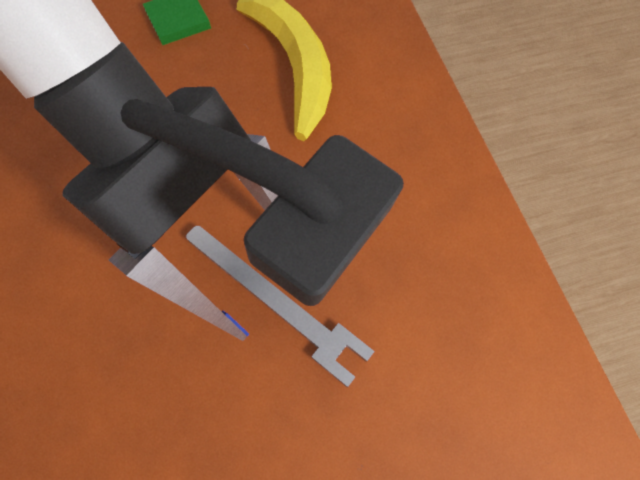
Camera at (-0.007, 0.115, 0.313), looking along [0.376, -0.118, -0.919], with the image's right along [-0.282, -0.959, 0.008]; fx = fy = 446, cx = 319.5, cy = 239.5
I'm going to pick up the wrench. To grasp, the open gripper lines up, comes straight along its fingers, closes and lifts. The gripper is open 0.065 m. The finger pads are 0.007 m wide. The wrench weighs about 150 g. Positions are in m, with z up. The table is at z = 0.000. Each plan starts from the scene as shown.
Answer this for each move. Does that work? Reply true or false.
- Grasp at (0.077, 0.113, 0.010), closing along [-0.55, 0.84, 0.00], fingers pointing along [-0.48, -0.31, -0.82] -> false
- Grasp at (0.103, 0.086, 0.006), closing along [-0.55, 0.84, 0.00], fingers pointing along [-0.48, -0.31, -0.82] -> false
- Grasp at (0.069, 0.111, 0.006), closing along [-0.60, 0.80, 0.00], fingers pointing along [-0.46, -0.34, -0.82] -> true
